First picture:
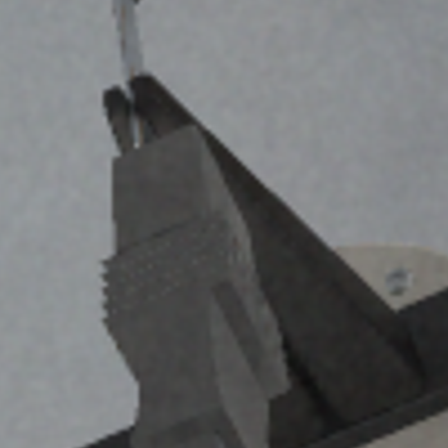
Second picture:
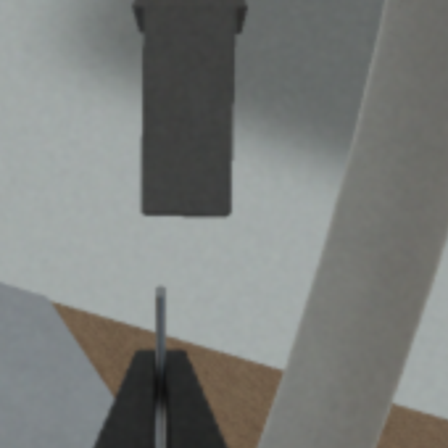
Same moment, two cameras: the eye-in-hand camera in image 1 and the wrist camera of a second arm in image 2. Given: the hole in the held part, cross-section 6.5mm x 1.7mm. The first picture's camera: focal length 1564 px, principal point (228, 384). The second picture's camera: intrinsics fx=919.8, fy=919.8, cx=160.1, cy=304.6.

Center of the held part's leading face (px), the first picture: (180, 196)
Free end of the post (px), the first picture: (149, 164)
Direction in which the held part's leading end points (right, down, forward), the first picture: [-0.07, -0.52, 0.85]
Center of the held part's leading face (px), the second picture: (186, 216)
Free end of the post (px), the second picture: (160, 291)
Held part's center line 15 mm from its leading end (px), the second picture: (188, 93)
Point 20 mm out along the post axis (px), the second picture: (160, 130)
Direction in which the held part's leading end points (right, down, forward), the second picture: [-0.02, 1.00, 0.09]
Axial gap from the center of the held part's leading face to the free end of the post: 9.6 mm
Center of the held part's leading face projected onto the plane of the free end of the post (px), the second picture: (185, 291)
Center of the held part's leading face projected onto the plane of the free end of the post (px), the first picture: (172, 153)
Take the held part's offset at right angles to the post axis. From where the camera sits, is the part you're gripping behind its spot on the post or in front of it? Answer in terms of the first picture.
In front
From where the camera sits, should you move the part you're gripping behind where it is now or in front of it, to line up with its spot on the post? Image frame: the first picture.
Behind
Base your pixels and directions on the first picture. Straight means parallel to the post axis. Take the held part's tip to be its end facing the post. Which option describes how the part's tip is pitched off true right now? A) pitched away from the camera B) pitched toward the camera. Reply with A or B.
A
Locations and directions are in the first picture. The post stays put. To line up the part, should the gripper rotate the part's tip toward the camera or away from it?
Rotate the tip 9° toward the camera.
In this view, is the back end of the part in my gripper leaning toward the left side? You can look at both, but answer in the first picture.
Yes
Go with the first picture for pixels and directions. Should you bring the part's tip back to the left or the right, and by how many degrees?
The left, 2°
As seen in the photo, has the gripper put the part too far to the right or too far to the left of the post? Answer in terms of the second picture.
It has put it too far to the right.
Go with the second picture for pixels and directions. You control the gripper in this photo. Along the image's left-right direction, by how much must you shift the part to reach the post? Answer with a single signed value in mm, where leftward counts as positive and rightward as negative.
+3.2 mm
